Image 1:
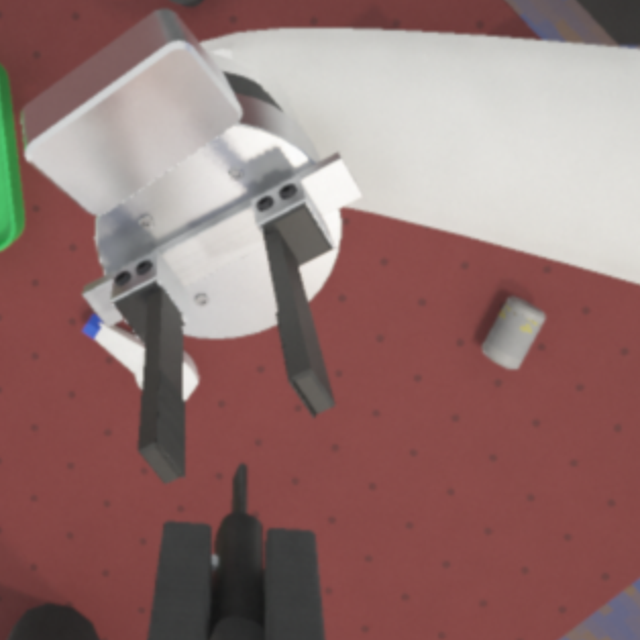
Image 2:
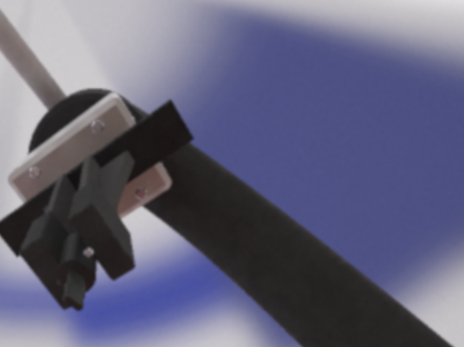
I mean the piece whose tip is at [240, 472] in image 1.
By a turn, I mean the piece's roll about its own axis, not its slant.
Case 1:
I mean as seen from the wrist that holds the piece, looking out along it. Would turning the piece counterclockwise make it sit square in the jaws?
Yes

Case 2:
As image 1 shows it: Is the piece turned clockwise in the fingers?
Yes

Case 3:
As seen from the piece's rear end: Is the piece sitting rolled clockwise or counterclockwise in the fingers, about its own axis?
Clockwise
